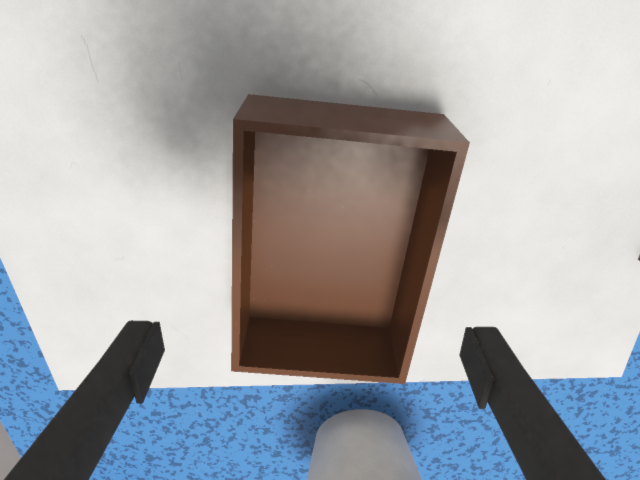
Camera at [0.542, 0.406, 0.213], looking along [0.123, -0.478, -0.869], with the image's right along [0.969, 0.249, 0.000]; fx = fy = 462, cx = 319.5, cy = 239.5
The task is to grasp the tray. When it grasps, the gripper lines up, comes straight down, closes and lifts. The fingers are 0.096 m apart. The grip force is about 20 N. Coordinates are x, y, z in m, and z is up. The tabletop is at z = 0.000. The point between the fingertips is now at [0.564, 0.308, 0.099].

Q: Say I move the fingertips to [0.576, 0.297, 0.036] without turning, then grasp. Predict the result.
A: It's held firmly, and lifts cleanly.

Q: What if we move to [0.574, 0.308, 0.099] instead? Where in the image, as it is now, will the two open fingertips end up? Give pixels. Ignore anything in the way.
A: [192, 341] and [488, 346]

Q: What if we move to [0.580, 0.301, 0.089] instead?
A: [213, 338] and [487, 343]

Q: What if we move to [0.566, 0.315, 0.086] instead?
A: [181, 293] and [464, 298]

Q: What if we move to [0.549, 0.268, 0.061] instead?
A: [144, 337] and [368, 341]
